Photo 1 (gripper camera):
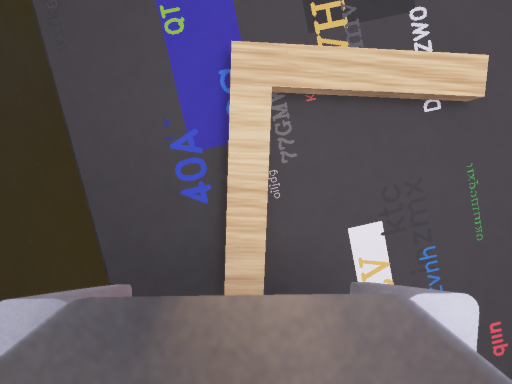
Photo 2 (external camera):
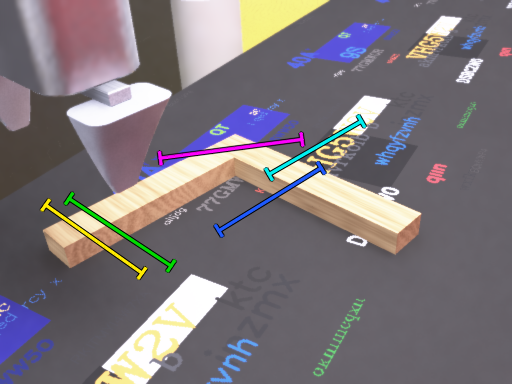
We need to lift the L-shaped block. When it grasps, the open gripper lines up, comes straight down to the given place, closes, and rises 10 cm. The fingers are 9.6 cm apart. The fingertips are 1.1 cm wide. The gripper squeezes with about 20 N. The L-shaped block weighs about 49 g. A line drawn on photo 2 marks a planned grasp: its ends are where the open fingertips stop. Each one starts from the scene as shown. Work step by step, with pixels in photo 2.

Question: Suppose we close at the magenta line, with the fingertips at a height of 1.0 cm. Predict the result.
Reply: Open fingertips: (160, 158) and (301, 139)
Way in: clear.
The fingers overlap it by 0.4 cm from their tips.
They meet a corner or a slope.
That's too steep for friction to hold.
Answer: It slips out as the fingers close.

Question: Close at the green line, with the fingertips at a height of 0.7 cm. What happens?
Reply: Open fingertips: (69, 198) and (171, 265)
Way in: clear.
The fingers overlap it by 0.7 cm from their tips.
Width at the pads: 2.2 cm
Once gripped, the pads press on it head-on.
Weight: about 49 g
Center of mass: (233, 192), 7.6 cm horizontally from the middle of where it's gripped
The pads can hold that.
Answer: It's held firmly, and lifts cleanly.

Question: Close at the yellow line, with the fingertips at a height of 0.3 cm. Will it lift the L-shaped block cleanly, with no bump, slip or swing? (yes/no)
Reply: Open fingertips: (45, 205) and (142, 273)
Way in: clear.
The fingers overlap it by 1.1 cm from their tips.
Width at the pads: 2.2 cm
Once gripped, the pads press on it head-on.
Weight: about 49 g
Center of mass: (233, 192), 8.5 cm horizontally from the middle of where it's gripped
The pads can hold that.
Answer: yes
